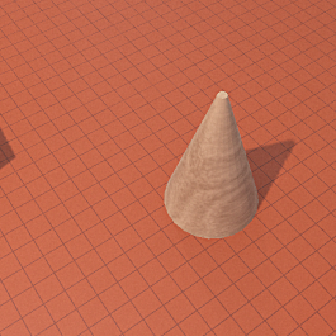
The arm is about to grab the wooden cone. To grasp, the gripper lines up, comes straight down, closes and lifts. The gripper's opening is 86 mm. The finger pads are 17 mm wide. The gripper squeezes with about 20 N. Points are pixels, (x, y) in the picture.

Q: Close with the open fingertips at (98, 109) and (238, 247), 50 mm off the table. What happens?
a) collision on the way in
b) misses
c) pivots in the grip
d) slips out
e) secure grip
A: b
